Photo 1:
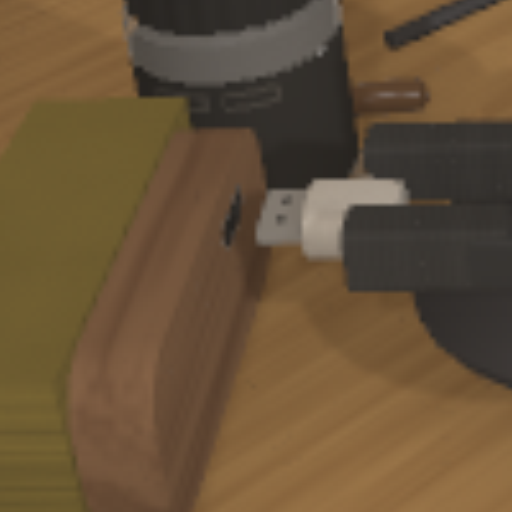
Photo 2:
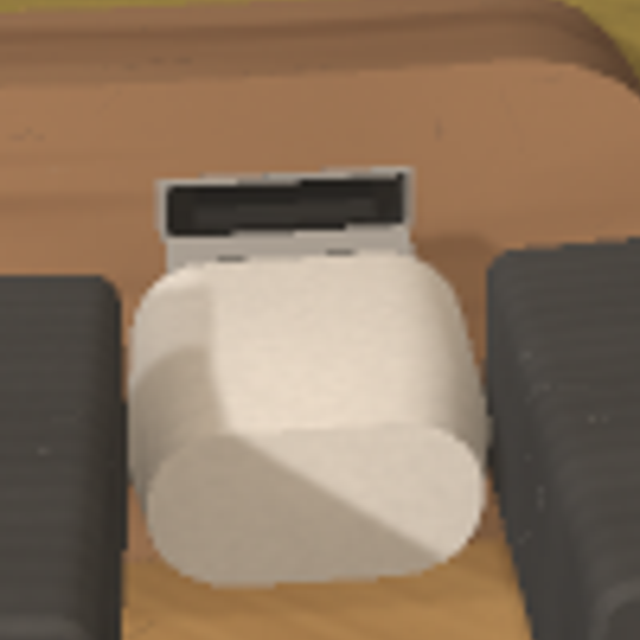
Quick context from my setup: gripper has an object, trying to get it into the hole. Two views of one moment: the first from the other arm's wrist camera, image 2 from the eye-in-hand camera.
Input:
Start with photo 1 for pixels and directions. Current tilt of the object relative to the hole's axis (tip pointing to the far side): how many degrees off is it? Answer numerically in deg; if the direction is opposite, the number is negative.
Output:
0
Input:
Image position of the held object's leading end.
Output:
[263, 219]
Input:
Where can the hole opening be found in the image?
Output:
[232, 219]
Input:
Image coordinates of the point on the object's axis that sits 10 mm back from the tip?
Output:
[314, 218]
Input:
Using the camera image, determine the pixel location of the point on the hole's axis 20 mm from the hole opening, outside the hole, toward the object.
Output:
[334, 217]
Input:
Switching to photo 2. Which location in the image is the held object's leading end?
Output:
[287, 264]
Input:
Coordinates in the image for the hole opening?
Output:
[286, 218]
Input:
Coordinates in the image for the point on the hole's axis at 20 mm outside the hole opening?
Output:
[303, 375]
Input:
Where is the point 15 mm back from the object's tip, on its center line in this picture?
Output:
[302, 387]
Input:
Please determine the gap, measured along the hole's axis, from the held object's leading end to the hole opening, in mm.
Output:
6.2
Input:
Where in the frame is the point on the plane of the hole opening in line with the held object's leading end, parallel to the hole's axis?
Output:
[283, 220]
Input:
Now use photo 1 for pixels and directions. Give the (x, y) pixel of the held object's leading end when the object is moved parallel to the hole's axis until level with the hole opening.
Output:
[232, 220]
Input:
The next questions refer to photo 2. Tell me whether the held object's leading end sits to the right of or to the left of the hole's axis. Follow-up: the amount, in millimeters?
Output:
0.2 mm left
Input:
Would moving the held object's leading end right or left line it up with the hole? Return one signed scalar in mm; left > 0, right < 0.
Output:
-0.2
